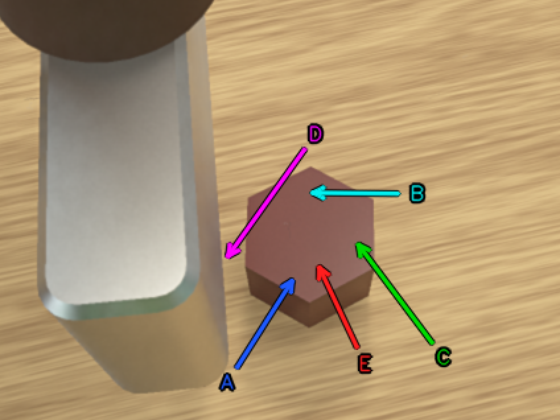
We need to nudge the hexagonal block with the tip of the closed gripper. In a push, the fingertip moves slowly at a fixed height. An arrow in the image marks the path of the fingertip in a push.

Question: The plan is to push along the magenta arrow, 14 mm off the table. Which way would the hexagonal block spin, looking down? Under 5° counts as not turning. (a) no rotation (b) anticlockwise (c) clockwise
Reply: b
